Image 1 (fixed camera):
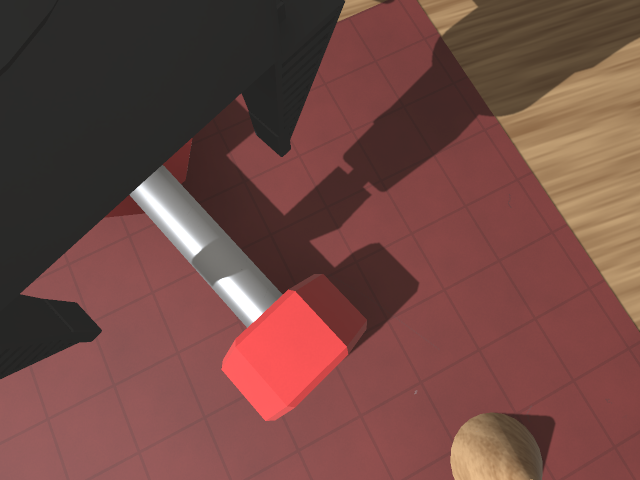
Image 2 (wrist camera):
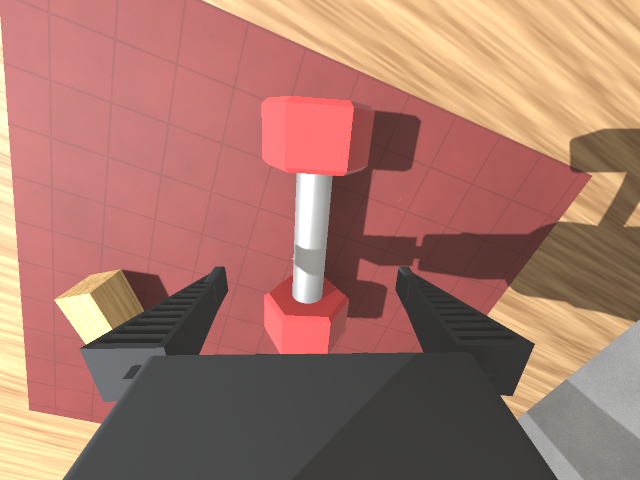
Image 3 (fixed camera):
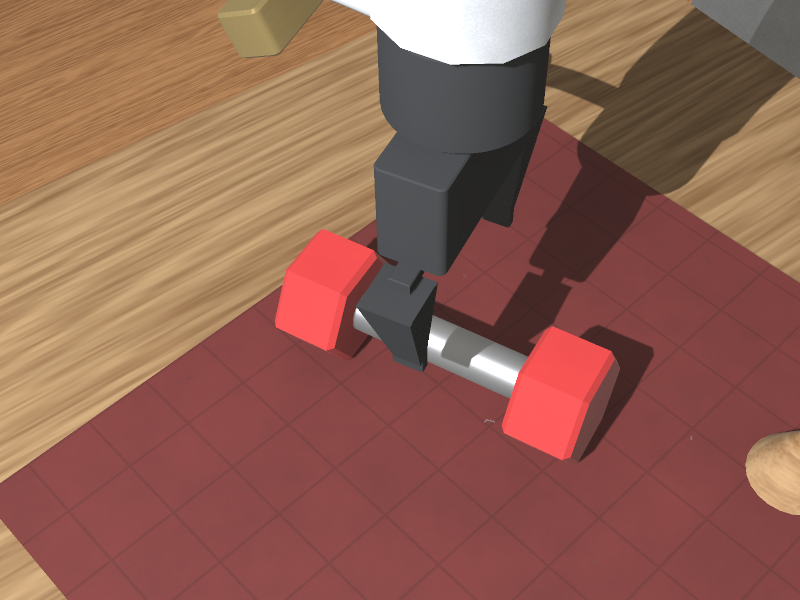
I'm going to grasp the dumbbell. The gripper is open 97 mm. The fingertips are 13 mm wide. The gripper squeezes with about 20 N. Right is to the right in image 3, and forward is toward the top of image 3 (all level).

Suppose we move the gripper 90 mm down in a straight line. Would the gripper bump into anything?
Yes
